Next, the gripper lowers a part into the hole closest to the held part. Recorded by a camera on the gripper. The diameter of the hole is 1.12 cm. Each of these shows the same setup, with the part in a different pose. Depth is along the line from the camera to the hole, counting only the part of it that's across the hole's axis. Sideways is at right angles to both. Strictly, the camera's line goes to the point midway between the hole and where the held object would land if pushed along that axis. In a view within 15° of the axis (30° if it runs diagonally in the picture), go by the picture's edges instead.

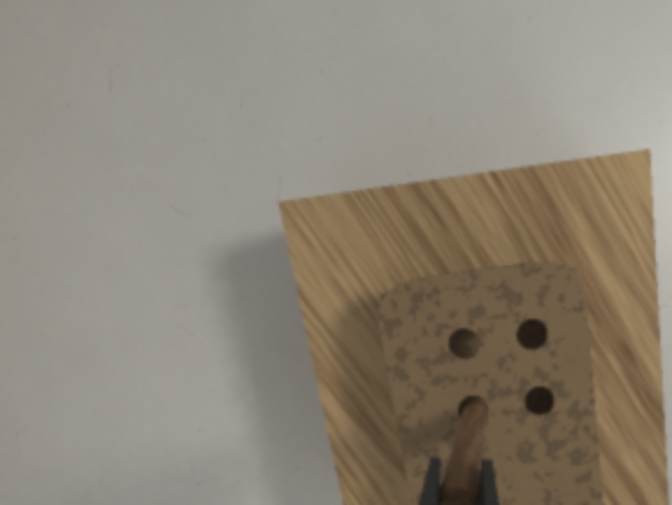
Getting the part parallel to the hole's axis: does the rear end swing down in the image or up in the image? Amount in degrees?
0 degrees

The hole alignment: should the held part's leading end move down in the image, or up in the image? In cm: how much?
Up, 0.16 cm
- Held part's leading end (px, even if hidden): (475, 415)
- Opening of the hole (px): (473, 410)

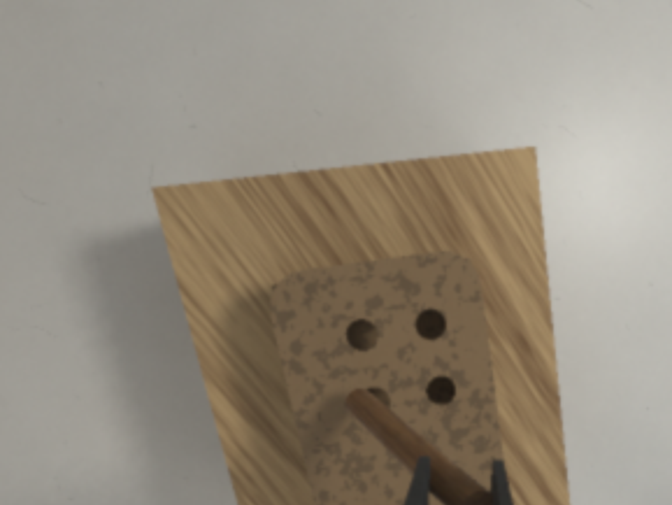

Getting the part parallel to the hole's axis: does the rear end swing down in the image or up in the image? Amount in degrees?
Up, 7 degrees

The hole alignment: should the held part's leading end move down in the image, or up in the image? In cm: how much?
Down, 0.29 cm
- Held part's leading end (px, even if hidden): (358, 400)
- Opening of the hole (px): (374, 402)

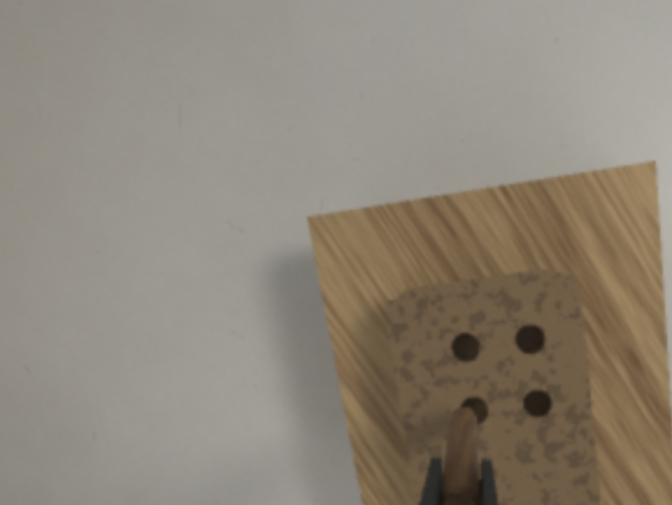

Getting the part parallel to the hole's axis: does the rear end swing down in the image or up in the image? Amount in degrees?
0 degrees

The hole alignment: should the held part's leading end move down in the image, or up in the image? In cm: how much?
Up, 0.02 cm
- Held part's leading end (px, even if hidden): (463, 419)
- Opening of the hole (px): (474, 410)

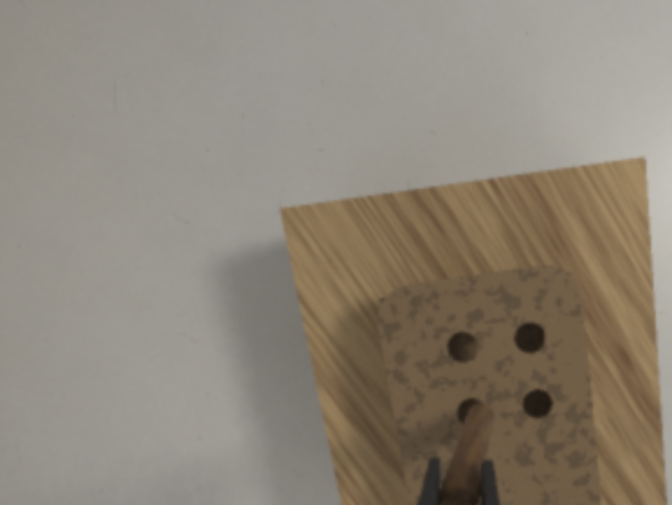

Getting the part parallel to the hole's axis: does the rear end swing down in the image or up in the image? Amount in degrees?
Up, 1 degree

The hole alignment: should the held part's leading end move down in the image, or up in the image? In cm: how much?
Up, 0.02 cm
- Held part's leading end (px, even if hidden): (481, 415)
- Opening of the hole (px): (471, 413)

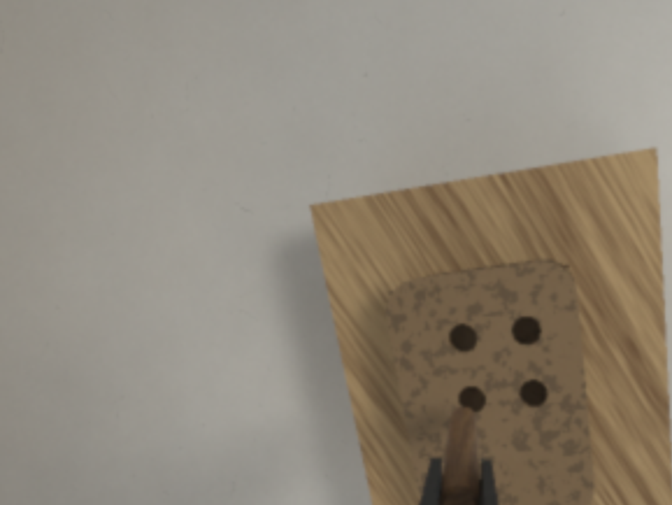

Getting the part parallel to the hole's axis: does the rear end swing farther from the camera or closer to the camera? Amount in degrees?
Farther, 8 degrees

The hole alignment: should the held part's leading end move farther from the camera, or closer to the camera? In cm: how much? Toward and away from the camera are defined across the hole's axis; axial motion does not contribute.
Closer, 0.18 cm
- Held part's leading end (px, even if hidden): (463, 419)
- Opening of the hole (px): (471, 399)

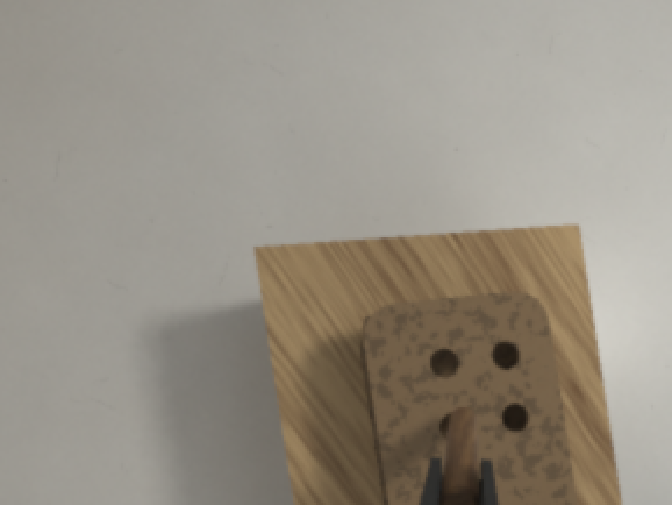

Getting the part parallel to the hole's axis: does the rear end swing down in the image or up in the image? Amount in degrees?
Up, 16 degrees

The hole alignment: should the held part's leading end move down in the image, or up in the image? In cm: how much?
Down, 0.27 cm
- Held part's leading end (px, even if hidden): (463, 419)
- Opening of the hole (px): (454, 427)
